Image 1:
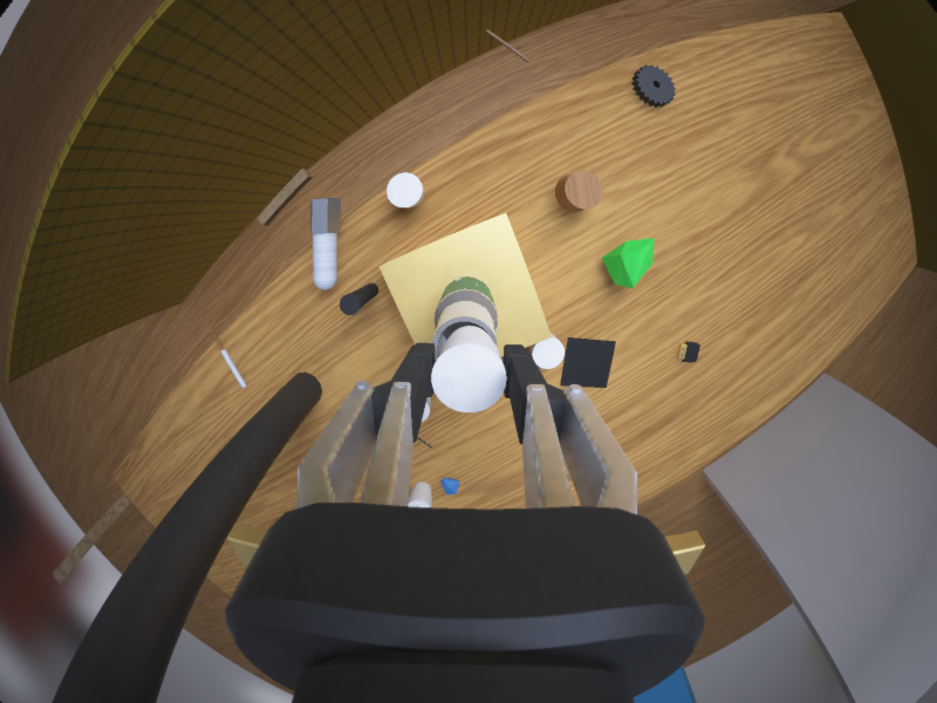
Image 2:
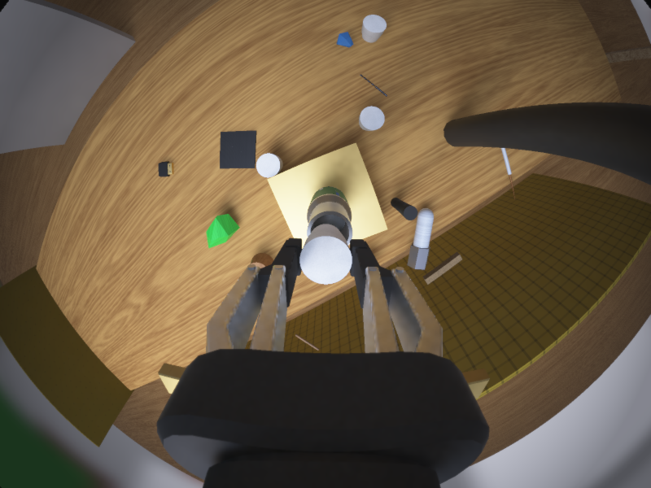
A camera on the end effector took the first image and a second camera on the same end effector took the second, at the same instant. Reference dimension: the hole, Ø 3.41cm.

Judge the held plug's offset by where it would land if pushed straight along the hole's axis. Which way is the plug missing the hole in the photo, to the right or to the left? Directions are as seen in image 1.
It's missing it to the right.

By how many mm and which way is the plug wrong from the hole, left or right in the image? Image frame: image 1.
3 mm right

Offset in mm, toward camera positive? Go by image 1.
3 mm

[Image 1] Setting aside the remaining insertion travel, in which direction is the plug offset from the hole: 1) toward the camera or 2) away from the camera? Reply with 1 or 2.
1
